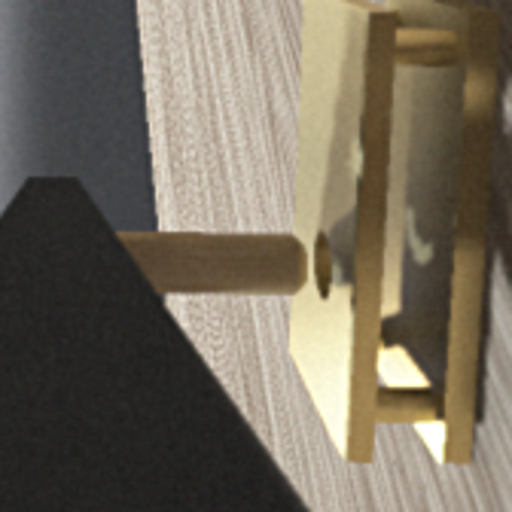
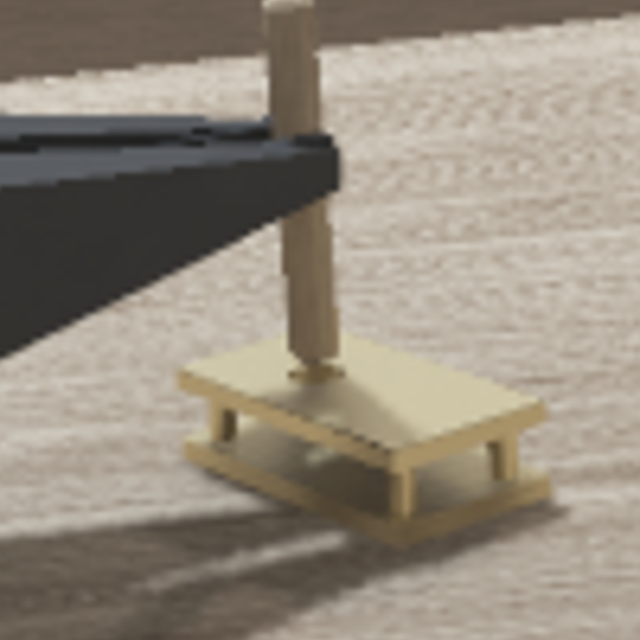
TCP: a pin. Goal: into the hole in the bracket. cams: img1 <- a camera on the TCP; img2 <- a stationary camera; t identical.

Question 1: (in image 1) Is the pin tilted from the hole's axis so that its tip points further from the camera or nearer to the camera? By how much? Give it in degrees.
0 degrees

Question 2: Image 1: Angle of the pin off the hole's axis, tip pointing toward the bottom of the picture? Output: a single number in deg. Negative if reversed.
0
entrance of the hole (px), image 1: (322, 265)
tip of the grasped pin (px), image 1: (303, 264)
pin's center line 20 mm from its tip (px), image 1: (168, 262)
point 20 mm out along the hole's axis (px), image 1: (186, 263)
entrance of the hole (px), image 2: (316, 374)
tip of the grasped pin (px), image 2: (315, 359)
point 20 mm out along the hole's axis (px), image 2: (307, 264)
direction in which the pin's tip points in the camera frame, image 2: [0.10, 0.96, 0.26]
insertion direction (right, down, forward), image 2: [0.10, 0.96, 0.25]
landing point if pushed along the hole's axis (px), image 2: (316, 374)
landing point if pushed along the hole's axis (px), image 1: (322, 265)

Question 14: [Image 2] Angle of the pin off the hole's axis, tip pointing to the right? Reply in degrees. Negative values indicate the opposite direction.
0
